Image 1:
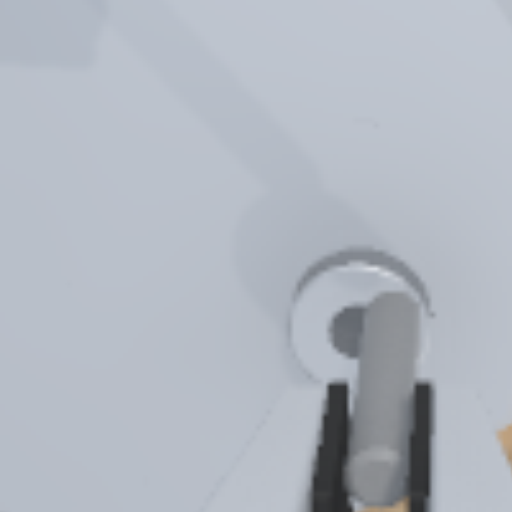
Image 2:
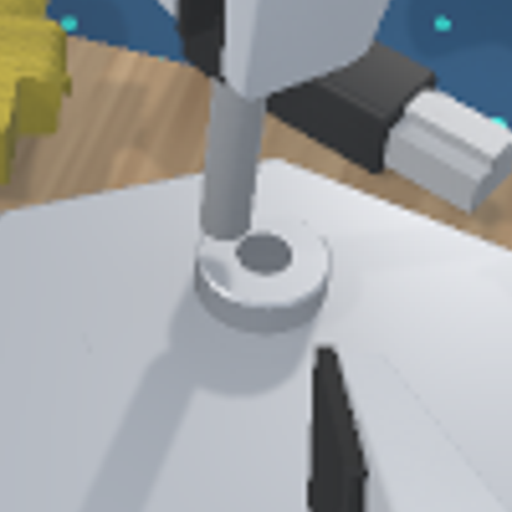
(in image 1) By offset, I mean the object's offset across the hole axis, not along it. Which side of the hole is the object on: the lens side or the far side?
the lens side

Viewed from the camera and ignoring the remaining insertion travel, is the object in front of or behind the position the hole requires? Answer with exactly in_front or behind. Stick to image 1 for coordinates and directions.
in_front

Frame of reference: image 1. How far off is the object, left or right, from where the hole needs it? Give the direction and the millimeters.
3.2 mm right
